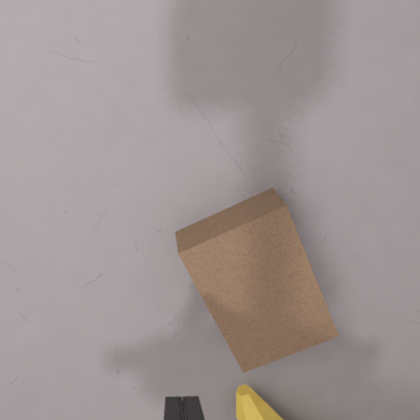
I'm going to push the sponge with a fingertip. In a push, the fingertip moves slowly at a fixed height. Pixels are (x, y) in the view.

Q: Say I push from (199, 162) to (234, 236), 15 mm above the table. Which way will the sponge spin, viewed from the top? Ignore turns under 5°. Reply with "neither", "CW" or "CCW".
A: neither
